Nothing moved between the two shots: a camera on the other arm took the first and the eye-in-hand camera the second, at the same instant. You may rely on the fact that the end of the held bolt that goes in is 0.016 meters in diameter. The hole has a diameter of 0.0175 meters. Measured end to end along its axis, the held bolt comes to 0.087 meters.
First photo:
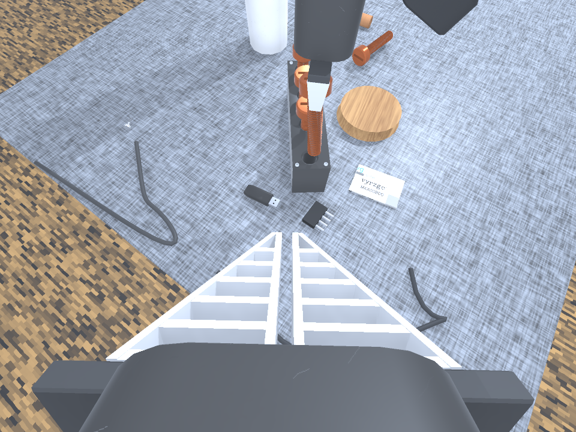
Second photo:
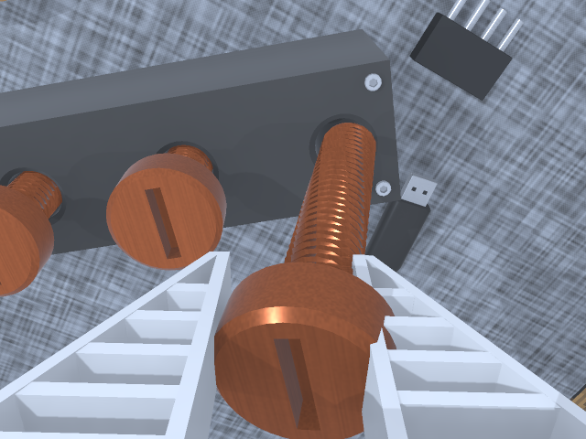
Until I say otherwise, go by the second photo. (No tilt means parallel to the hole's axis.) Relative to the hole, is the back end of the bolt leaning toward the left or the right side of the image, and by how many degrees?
Toward the left side, 12 degrees
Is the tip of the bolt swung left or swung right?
It's swung right.
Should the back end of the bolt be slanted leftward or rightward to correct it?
It should be slanted rightward.
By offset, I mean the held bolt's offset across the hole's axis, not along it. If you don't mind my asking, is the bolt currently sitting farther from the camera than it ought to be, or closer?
closer
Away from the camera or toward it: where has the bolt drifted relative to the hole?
Toward it
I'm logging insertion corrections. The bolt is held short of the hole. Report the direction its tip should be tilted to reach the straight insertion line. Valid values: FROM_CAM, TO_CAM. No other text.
FROM_CAM
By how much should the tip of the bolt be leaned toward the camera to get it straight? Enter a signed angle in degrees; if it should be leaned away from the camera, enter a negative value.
-2°
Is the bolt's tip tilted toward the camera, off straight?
Yes.
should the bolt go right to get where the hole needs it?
no
